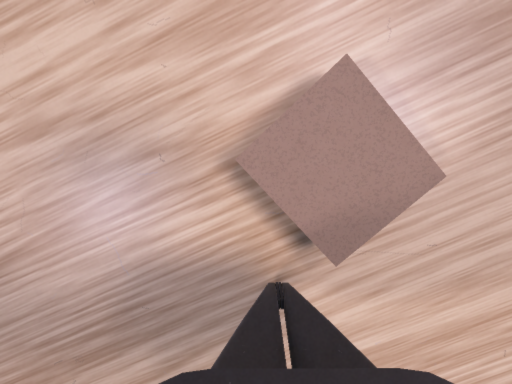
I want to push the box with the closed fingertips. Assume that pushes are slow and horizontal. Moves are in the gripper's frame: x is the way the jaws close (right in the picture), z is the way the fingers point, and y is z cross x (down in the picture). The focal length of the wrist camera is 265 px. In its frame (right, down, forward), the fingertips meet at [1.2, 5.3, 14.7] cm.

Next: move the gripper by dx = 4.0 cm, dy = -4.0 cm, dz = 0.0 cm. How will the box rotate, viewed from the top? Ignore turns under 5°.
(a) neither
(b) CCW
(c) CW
b

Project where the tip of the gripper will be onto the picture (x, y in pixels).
[353, 216]
